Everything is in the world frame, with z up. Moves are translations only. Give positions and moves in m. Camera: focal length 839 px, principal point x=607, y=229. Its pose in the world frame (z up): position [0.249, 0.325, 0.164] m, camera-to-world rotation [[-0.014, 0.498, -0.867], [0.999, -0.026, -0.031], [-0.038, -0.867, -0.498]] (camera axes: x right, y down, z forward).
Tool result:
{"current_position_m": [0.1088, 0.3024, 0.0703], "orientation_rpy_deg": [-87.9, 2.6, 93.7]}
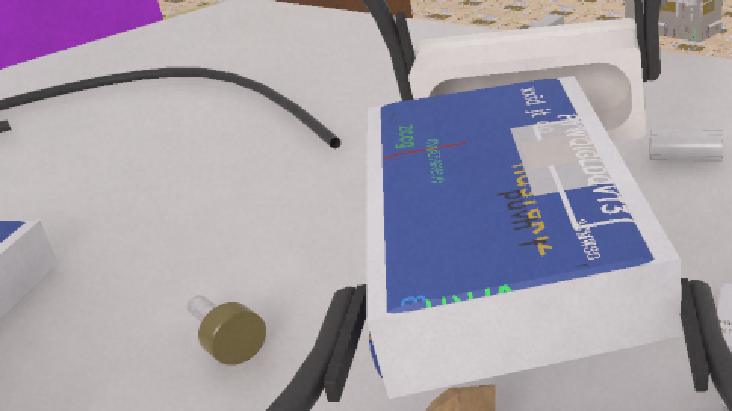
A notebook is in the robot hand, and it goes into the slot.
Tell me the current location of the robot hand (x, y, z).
[0.1088, 0.3024, 0.0703]

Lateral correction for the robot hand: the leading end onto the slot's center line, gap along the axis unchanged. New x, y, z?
[0.1078, 0.3178, 0.0705]
